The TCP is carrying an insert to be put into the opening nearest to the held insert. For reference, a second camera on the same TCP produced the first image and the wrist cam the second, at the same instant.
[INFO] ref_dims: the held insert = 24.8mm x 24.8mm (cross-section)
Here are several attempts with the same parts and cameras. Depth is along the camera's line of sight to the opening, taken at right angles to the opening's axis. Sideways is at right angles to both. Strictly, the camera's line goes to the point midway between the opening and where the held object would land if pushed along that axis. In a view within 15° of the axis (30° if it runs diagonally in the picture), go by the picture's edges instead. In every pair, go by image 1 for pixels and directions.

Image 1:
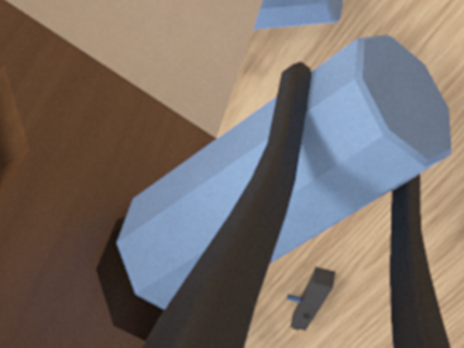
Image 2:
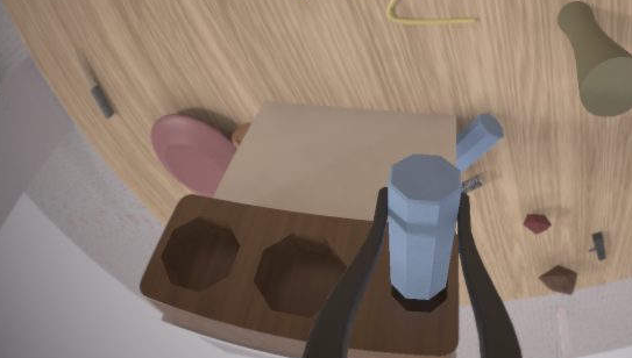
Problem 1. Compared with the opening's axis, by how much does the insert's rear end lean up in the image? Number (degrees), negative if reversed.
3.0
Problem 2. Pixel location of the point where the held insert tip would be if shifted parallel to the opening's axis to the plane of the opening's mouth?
(161, 255)
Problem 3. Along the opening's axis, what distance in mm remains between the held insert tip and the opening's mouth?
4 mm

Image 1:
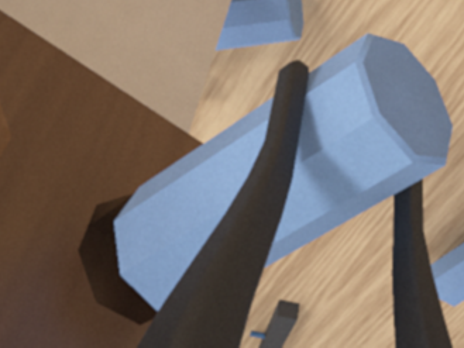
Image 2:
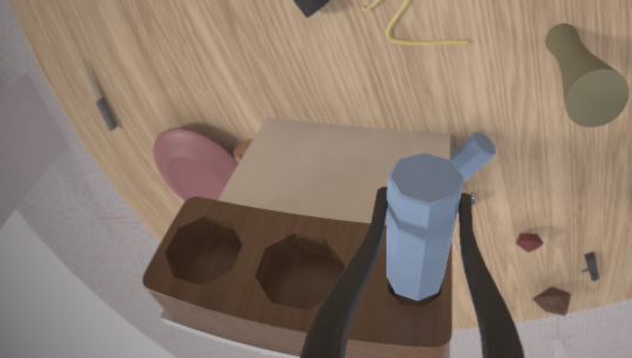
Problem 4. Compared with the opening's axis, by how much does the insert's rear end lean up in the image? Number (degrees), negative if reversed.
-1.3
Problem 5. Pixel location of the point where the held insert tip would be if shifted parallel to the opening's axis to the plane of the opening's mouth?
(134, 267)
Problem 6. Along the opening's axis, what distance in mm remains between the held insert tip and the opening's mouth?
10 mm

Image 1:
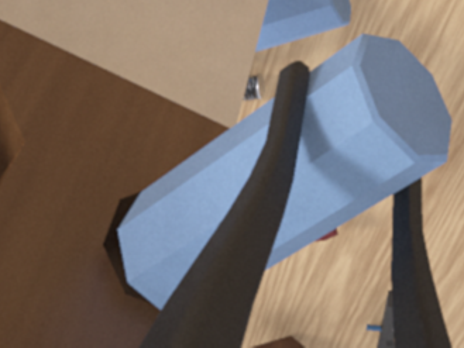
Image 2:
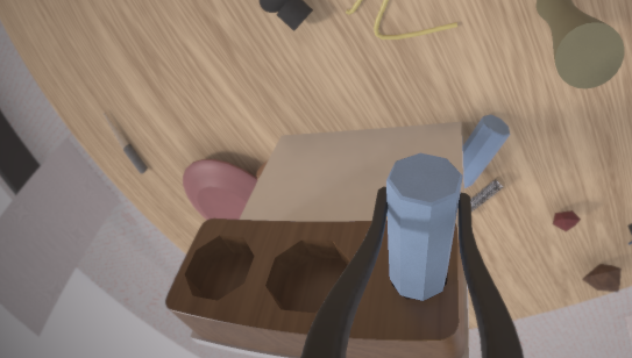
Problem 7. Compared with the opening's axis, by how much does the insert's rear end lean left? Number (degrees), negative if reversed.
-10.2
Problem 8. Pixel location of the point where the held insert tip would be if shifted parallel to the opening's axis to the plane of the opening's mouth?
(165, 256)
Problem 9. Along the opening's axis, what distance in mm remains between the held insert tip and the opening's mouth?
3 mm

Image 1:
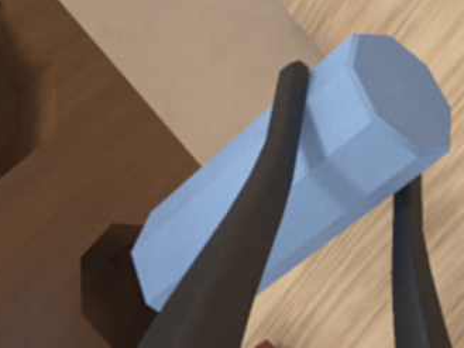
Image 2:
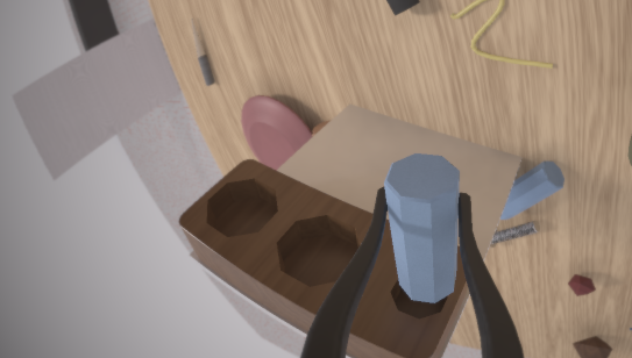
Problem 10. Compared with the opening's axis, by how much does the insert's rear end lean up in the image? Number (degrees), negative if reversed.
4.9
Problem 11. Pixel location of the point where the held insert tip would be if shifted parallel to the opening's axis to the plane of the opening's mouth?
(151, 288)
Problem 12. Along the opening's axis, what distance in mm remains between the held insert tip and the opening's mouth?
12 mm

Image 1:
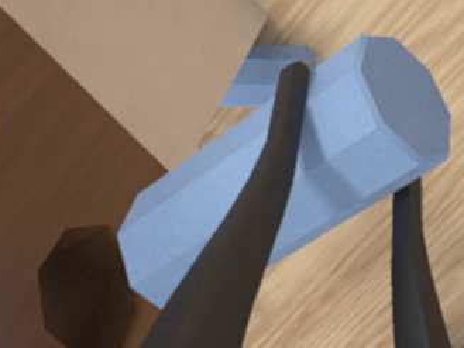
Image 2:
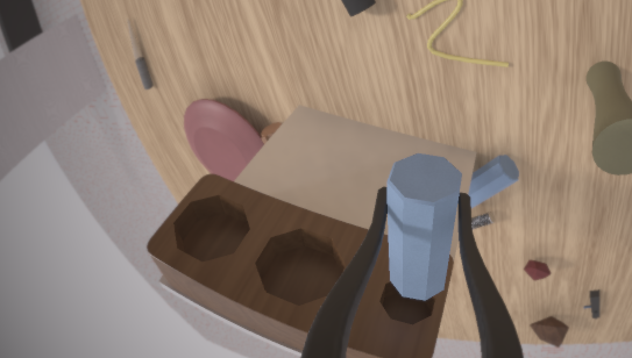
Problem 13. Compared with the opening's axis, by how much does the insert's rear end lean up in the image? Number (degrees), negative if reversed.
4.0
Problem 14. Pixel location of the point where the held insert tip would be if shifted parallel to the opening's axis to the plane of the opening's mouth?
(113, 280)
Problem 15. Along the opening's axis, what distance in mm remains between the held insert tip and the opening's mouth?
18 mm

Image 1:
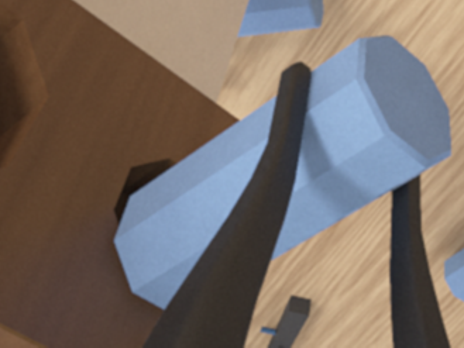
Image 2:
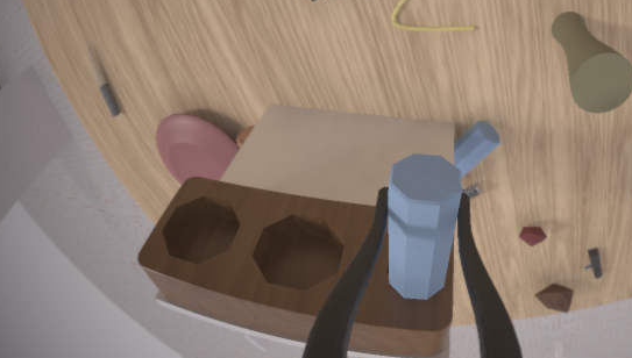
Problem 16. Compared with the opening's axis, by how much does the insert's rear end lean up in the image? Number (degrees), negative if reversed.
-0.4
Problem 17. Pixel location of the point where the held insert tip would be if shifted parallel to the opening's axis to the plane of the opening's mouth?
(166, 249)
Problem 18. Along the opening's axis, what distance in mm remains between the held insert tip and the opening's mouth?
0 mm
